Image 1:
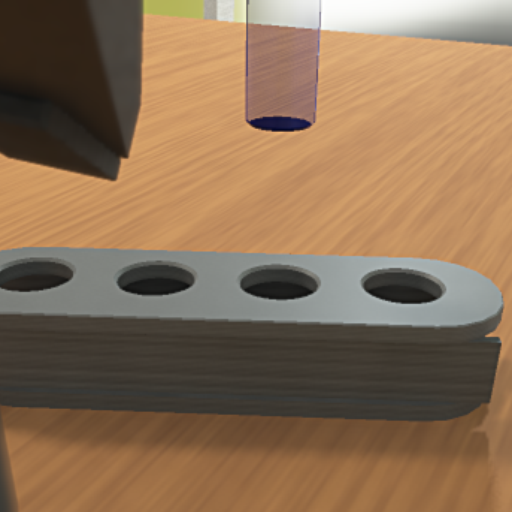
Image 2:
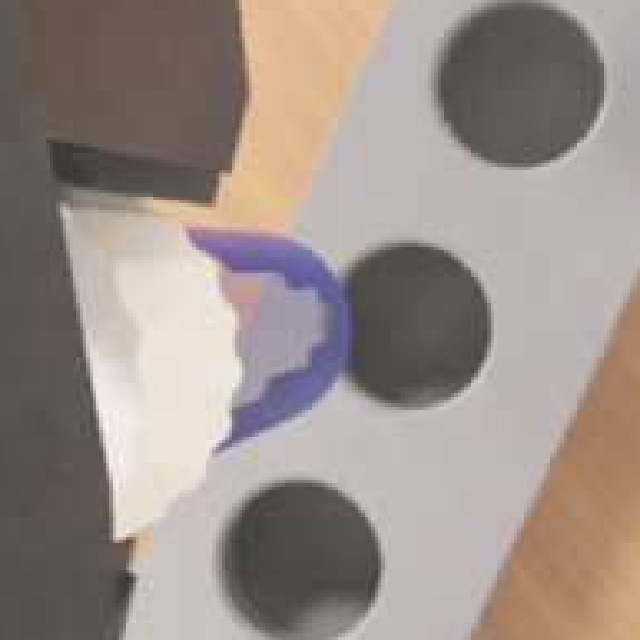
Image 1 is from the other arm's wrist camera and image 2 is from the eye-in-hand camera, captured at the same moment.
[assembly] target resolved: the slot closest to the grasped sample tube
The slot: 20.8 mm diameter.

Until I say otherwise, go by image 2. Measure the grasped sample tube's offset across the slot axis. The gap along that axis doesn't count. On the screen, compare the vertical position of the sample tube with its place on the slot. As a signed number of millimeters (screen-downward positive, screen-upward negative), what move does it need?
+1.8 mm

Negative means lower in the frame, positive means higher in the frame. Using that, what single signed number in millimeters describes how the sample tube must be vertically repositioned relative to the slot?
-1.8 mm

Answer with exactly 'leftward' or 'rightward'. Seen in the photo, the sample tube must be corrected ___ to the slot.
rightward

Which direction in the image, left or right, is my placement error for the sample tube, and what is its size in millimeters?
Left, 6.4 mm
